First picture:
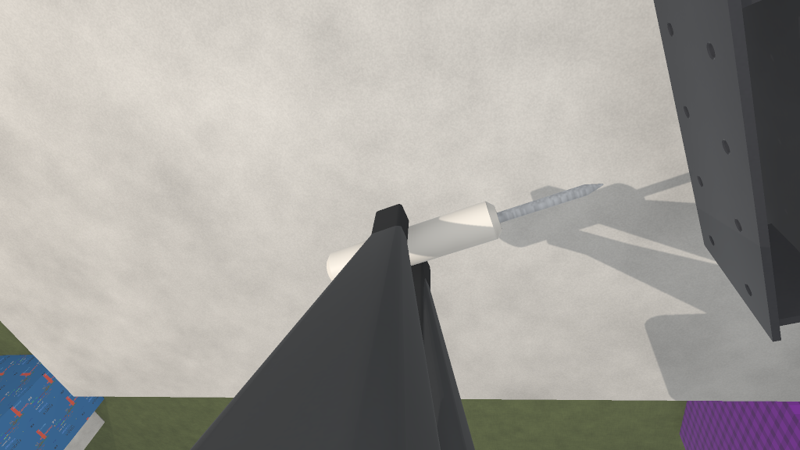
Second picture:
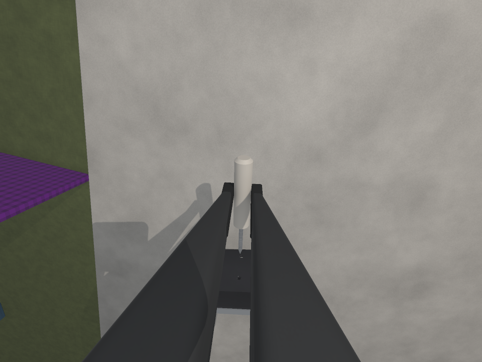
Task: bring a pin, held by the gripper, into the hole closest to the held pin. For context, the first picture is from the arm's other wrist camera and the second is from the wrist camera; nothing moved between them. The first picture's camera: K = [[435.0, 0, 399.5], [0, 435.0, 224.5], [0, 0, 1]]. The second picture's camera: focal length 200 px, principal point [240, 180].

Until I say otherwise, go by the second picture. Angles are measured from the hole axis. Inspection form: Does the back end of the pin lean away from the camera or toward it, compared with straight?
The back end leans 8° toward the camera.
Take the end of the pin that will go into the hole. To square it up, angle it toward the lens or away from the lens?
Toward the lens
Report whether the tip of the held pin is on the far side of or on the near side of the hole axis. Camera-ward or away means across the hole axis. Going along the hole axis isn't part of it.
Near side
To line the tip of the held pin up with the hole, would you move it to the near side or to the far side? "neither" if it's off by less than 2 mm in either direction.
Far side
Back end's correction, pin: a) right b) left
b
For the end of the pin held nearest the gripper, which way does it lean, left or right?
right
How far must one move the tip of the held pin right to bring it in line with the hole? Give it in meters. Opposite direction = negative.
-0.002
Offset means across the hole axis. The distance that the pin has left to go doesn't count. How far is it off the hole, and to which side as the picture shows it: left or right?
2 mm to the right
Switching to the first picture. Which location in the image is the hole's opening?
[725, 147]
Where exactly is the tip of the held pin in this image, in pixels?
[603, 184]
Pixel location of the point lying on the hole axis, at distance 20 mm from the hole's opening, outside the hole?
[642, 174]
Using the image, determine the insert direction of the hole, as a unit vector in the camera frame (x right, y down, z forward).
[0.87, -0.31, -0.37]
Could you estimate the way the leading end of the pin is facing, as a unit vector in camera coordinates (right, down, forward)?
[0.92, -0.31, -0.23]
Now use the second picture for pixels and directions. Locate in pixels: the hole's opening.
[239, 277]
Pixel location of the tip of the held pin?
[240, 253]
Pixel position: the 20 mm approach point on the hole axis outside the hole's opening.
[237, 260]
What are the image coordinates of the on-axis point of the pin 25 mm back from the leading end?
[241, 230]
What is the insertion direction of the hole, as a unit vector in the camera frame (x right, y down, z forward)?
[0.05, 0.93, 0.37]
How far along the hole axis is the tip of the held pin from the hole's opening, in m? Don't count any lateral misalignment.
0.030 m
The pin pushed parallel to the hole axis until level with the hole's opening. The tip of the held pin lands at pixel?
[241, 280]
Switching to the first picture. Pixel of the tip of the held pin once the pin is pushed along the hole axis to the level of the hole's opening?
[729, 142]
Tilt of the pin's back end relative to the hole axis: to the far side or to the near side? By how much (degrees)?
9° to the near side
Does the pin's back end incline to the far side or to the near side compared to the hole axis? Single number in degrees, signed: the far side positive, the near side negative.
-9
